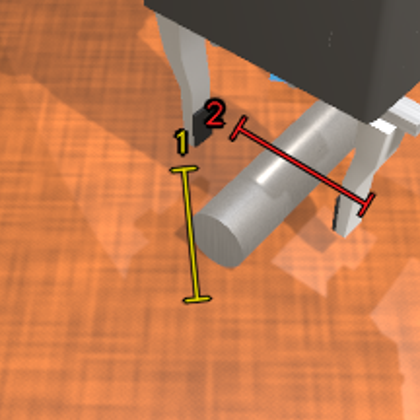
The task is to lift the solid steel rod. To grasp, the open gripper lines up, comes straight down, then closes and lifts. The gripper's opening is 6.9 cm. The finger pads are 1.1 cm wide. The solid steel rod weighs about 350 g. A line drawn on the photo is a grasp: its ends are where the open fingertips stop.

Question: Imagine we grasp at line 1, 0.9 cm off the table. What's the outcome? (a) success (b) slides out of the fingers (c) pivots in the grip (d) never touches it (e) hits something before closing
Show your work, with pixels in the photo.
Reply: Open fingertips: [184, 169] and [197, 299]
Way in: clear.
The fingers overlap it by 1.5 cm from their tips.
They meet a corner or a slope.
That's too steep for friction to hold.
Answer: b
